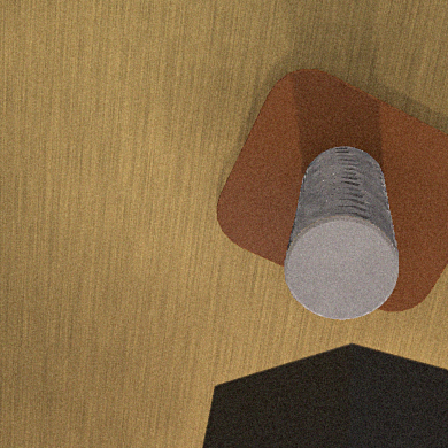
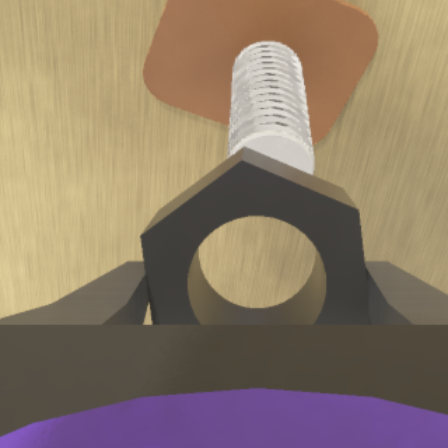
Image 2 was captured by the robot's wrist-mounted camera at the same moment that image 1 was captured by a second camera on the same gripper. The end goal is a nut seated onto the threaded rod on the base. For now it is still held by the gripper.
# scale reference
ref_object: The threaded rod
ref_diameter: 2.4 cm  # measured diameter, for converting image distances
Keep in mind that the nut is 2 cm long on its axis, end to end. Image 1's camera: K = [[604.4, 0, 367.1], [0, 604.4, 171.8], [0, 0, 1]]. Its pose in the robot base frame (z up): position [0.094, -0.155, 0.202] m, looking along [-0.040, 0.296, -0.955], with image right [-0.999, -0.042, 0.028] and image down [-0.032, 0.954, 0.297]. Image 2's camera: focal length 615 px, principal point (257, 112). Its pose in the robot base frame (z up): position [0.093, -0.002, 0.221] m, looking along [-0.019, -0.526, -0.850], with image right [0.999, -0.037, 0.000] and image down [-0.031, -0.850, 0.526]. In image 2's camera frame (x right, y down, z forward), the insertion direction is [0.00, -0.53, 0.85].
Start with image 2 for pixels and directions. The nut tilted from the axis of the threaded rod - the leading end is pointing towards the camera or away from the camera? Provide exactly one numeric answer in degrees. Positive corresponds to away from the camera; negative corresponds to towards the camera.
28
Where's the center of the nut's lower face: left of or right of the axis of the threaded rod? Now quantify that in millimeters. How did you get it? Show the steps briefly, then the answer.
Leading end at (257, 251), threaded rod at (270, 169)
Gap along the axis ≈ 35.7 mm
Pushed straight on, it lands at (257, 151)
Its miss has a component of 13.2 px left
Scale that way ≈ 3.84 px/mm
Offset = 13.2 / 3.84 = 3.4 mm
Final answer: Left, 3.4 mm
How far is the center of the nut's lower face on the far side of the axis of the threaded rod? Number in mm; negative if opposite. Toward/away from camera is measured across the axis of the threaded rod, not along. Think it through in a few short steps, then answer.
Image 2: leading end at (257, 251), threaded rod at (270, 169)
Image 1: leading end at (360, 417), threaded rod at (341, 270)
Let g be the gap along the axis, d the offset away from image 2's camera, and s the offset to the right in image 2
s ≈ -3.4 mm
In image 2 it looks 16.8 mm out along the axis: 0.6 g + 0.8 d + 0.01 s = 16.8
In image 1 it looks 21.3 mm out along the axis: 0.45 g - 0.89 d - 0.02 s = 21.3
Solving: g = 35.8 mm, d = -5.8 mm
Final answer: -5.8
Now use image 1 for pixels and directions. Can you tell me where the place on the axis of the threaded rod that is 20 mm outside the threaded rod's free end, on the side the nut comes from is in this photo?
(340, 324)
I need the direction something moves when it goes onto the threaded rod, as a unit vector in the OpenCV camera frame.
[-0.03, -0.30, 0.95]
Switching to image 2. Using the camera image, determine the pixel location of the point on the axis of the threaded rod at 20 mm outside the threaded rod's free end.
(272, 220)
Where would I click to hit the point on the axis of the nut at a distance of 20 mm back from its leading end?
(257, 283)
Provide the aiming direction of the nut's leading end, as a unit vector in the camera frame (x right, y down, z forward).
[0.00, -0.06, 1.00]
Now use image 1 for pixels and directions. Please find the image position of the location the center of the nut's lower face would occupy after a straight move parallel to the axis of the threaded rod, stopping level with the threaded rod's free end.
(357, 297)
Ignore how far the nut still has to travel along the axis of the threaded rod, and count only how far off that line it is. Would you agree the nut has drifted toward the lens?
No
